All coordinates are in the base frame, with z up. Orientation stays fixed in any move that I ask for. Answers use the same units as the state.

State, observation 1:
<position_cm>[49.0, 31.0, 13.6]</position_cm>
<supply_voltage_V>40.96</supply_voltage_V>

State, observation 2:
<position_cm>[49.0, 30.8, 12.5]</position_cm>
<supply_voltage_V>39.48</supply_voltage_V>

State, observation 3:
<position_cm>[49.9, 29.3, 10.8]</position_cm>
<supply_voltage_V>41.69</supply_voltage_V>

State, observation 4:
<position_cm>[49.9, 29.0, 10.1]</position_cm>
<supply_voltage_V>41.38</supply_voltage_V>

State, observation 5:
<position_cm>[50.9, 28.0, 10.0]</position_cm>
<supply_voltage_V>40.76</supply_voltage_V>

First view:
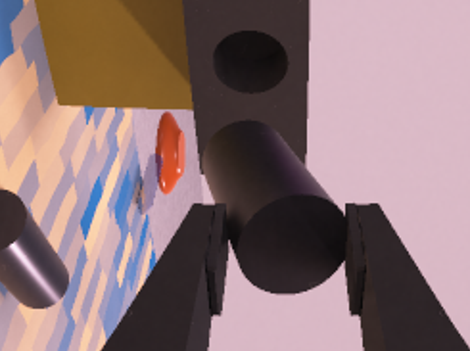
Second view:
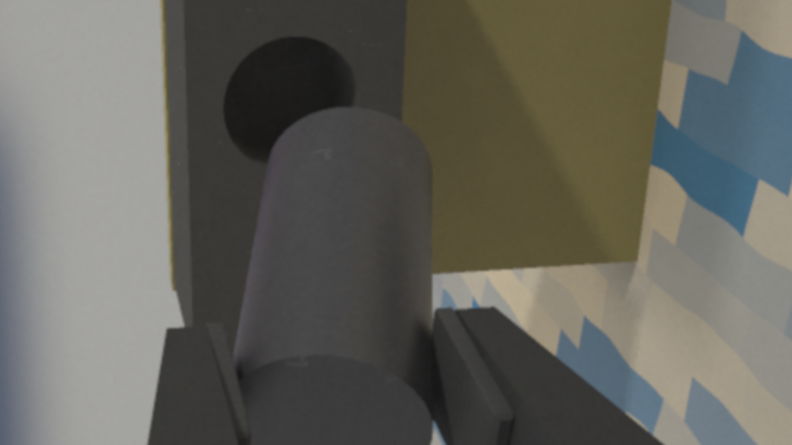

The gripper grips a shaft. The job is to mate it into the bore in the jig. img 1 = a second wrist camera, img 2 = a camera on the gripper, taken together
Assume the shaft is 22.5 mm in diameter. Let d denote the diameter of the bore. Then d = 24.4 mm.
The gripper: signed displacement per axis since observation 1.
[1.9, -3.0, -3.6]
